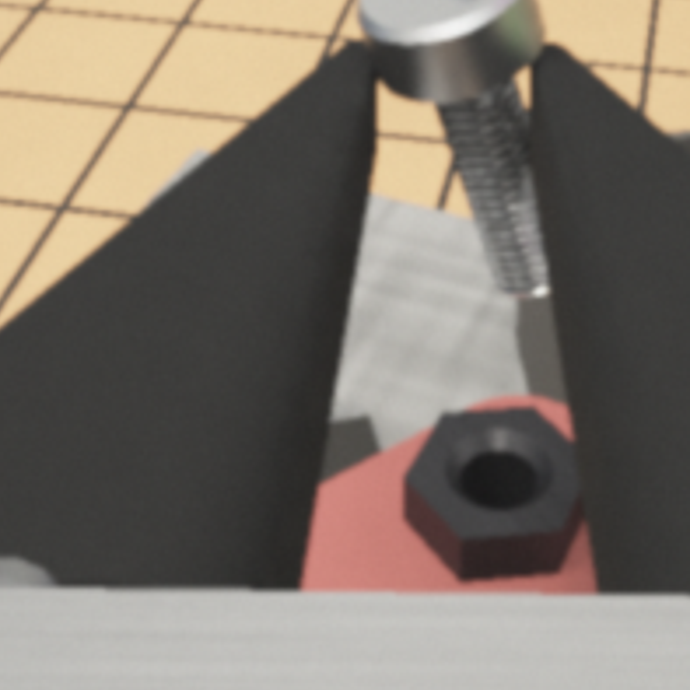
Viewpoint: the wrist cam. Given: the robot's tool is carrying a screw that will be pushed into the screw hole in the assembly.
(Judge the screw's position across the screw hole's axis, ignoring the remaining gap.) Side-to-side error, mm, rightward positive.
3 mm

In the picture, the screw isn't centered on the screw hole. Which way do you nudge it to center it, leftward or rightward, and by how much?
Leftward, 3 mm

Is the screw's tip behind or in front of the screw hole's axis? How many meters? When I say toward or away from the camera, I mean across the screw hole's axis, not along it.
0.003 m in front

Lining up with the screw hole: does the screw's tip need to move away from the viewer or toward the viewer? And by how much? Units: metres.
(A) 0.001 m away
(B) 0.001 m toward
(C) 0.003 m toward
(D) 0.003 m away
D

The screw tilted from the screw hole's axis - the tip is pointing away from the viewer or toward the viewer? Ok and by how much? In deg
4 degrees away

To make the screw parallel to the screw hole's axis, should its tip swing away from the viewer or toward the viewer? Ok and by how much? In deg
4 degrees toward

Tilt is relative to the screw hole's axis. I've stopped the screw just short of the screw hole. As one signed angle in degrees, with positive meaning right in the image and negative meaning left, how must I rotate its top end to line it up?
15°

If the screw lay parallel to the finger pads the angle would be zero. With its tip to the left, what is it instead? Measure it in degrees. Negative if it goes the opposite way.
-16
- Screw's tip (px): x=533, y=269
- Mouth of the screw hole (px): x=499, y=468
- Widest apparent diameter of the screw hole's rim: 79 px
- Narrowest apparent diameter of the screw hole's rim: 59 px
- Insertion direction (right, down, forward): [0.00, 0.86, 0.51]
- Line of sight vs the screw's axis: 48 degrees
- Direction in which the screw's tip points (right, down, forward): [0.27, 0.80, 0.53]
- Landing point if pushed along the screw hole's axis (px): x=524, y=489
